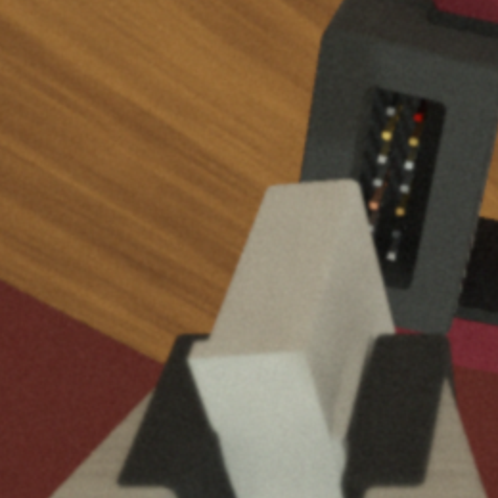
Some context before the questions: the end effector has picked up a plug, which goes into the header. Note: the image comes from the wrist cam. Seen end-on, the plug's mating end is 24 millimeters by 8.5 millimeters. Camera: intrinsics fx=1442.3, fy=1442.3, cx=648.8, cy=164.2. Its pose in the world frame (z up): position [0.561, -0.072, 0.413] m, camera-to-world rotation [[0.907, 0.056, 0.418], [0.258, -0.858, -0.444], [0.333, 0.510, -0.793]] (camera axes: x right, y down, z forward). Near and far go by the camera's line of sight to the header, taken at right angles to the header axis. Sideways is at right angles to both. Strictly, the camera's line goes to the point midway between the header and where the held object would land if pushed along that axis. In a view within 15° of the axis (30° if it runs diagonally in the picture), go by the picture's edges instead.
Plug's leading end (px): (339, 284)
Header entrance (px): (388, 192)
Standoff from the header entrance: 0.023 m
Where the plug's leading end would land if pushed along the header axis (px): (383, 172)

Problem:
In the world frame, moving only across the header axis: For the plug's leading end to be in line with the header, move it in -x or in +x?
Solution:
+x

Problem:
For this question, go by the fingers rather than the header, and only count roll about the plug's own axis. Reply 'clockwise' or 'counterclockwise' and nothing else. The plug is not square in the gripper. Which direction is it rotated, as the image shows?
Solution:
counterclockwise

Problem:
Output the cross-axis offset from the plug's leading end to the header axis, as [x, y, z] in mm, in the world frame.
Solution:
[0.9, -2.3, 0.3]

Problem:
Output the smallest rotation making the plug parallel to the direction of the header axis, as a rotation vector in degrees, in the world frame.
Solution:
[-6, -3, -2]

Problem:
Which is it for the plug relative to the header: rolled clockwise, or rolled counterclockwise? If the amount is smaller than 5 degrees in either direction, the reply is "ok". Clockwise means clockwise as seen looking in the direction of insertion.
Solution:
Counterclockwise

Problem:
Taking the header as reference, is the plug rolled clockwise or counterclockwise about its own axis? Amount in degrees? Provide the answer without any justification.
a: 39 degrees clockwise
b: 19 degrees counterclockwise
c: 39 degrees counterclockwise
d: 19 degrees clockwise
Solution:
b

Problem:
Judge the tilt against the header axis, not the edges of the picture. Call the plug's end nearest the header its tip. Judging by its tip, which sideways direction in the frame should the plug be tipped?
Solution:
Right

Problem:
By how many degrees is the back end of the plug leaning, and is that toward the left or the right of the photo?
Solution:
4°, toward the right.

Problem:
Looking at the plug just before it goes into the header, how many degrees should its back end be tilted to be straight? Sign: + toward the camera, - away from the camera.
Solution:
+6°

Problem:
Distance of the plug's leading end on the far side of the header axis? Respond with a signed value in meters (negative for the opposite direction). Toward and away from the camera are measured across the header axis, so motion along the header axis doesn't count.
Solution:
-0.002

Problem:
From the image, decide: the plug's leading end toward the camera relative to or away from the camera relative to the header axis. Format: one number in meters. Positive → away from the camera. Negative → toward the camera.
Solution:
-0.002
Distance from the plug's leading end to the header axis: 0.002 m
